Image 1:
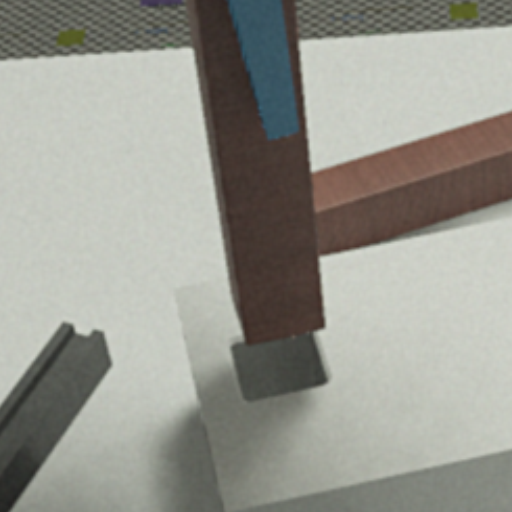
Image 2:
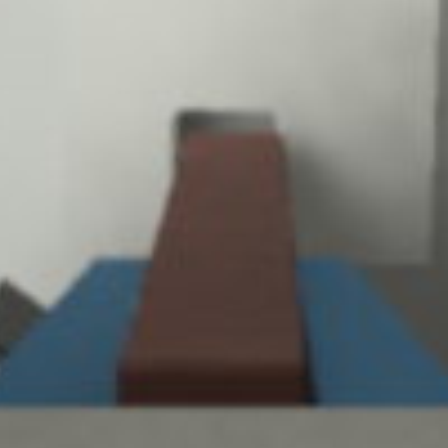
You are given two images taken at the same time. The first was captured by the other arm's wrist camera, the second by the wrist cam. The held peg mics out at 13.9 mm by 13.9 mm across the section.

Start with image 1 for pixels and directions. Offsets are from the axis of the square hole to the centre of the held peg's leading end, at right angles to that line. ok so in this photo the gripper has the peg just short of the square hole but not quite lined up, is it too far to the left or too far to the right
too far to the right

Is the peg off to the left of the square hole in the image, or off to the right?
It's off to the right.

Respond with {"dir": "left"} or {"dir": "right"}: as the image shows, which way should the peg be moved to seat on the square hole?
{"dir": "left"}

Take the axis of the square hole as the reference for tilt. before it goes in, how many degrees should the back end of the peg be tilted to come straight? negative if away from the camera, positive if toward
+2.2°

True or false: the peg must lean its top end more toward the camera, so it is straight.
True

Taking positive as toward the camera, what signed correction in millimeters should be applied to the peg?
-1.1 mm
